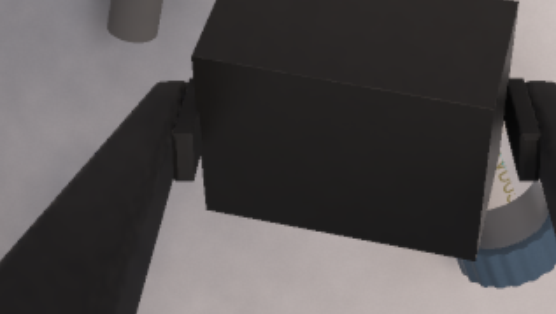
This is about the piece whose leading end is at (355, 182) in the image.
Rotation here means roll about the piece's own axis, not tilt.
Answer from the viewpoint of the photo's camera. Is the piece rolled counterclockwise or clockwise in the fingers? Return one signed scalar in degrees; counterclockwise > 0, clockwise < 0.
-13
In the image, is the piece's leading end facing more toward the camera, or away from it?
away
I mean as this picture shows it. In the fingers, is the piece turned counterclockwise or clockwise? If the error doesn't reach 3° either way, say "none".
clockwise
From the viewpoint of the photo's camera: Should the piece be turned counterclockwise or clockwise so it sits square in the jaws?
counterclockwise
